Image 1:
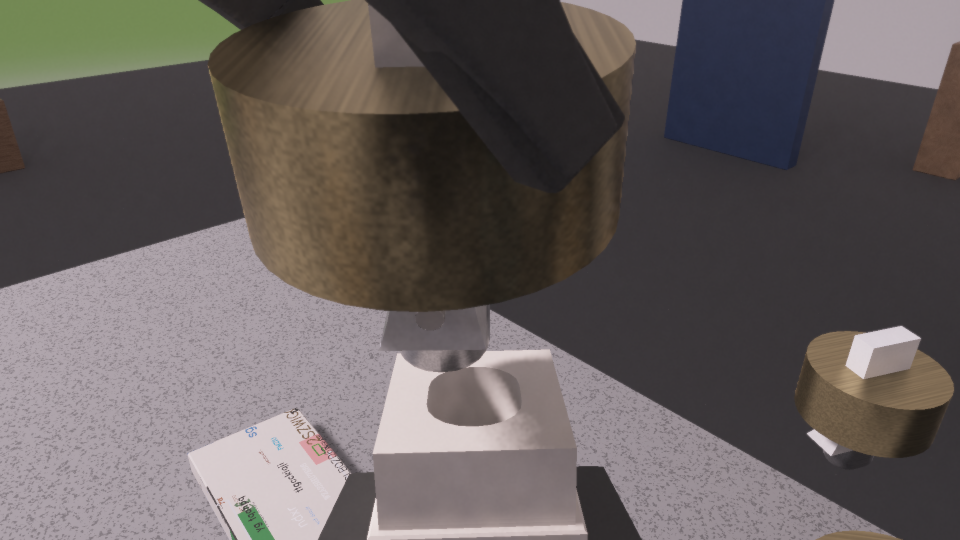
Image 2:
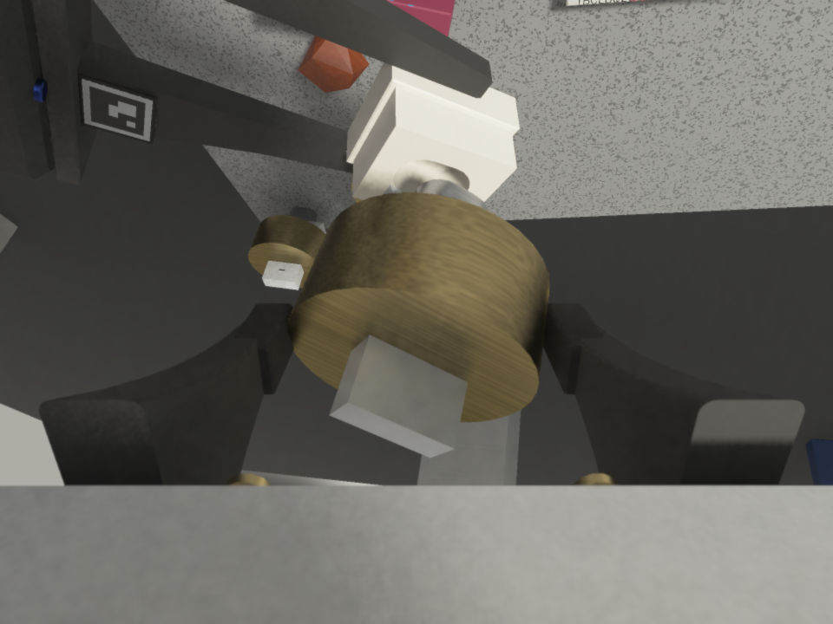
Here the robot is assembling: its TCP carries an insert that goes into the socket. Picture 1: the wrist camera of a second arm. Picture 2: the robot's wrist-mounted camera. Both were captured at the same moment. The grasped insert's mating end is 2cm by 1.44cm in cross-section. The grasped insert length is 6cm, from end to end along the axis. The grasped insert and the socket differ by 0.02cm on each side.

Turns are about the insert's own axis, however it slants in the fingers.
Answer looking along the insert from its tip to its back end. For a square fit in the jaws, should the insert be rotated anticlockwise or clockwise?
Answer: clockwise
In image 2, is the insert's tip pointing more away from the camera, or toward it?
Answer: away
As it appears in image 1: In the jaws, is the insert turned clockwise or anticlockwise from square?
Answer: clockwise
